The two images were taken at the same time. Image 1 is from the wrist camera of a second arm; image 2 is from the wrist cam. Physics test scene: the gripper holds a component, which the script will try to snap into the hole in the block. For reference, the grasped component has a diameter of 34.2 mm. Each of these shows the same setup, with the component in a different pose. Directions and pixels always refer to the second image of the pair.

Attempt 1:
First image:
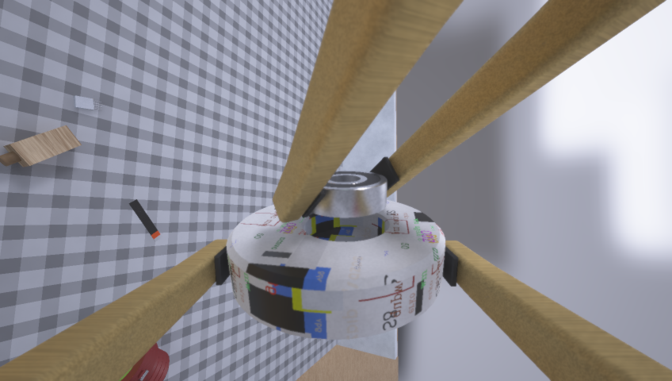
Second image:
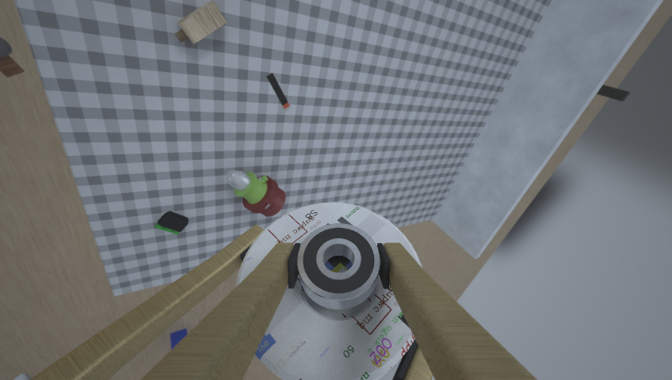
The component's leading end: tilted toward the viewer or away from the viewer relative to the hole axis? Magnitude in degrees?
0°
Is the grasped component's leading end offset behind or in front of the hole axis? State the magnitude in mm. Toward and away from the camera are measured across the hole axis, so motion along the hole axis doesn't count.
0.0 mm
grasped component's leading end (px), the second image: (338, 269)

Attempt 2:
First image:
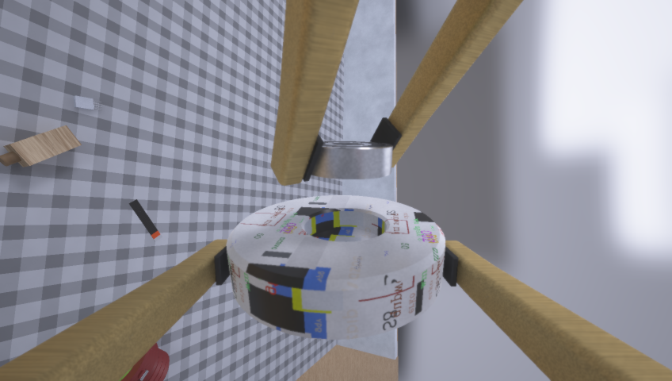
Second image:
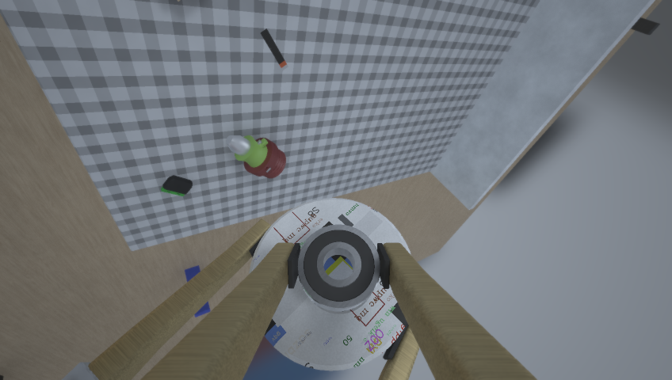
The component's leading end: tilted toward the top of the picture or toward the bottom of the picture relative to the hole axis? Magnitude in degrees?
0°
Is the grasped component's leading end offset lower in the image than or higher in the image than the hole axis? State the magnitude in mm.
lower, 2.5 mm
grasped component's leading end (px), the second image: (338, 269)

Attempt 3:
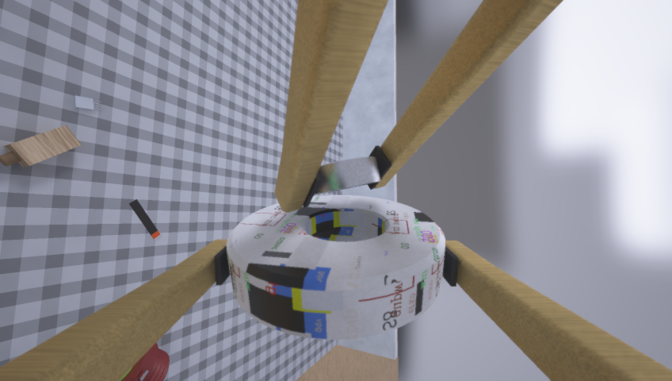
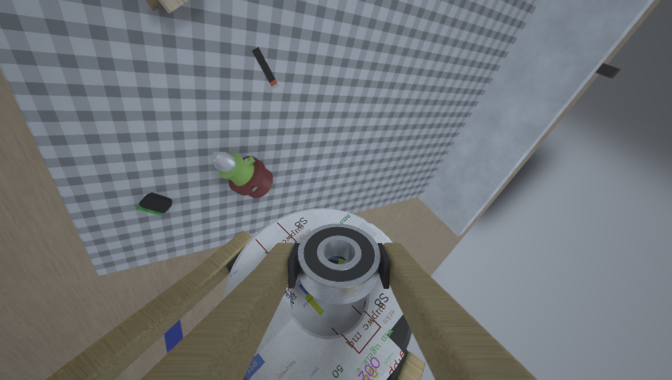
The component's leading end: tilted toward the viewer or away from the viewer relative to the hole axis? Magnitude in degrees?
toward, 19°
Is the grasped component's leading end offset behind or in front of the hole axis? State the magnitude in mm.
behind, 7.5 mm
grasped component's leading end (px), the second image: (338, 268)
